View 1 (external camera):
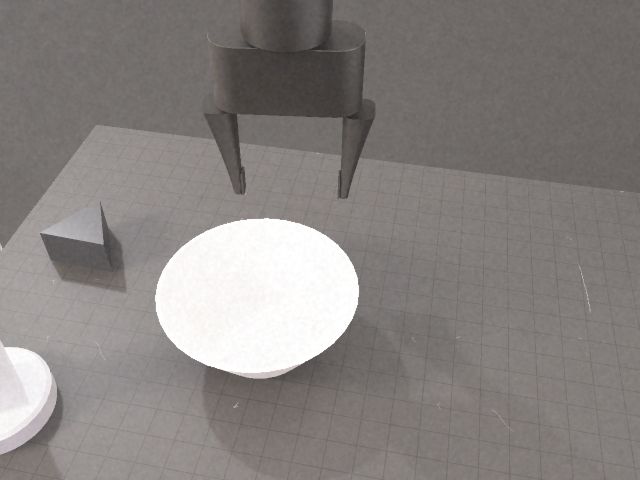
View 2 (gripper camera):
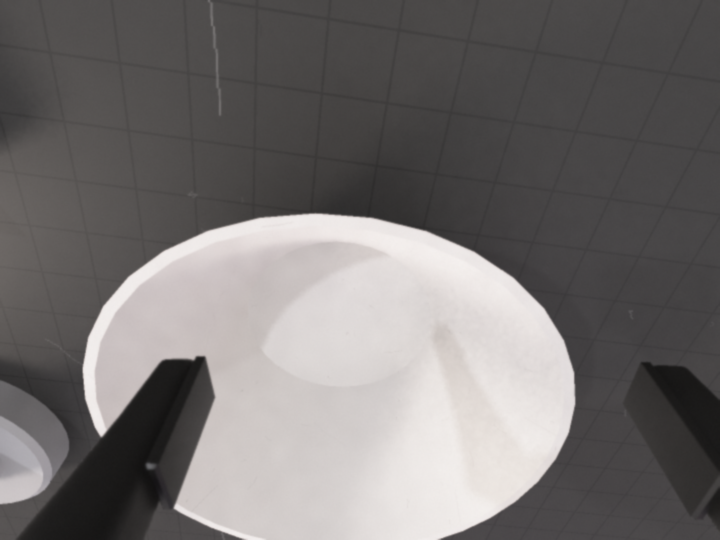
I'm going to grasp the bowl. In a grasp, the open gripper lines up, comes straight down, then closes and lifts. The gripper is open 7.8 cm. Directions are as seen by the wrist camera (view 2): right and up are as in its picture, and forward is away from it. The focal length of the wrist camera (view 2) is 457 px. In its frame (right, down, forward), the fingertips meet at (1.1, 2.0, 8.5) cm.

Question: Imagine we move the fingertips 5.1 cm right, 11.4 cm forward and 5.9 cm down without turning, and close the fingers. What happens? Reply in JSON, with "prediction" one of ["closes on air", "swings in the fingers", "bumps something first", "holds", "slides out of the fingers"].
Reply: {"prediction": "swings in the fingers"}

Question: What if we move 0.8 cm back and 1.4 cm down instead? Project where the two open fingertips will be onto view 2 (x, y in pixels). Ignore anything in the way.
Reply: (197, 469) and (659, 477)

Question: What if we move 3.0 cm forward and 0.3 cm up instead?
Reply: (249, 335) and (559, 339)
